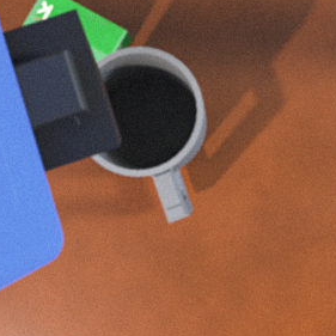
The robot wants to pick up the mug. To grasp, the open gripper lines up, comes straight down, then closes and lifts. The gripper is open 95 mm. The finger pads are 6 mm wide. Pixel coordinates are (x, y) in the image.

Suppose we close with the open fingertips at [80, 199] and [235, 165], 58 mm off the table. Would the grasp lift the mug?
Yes.
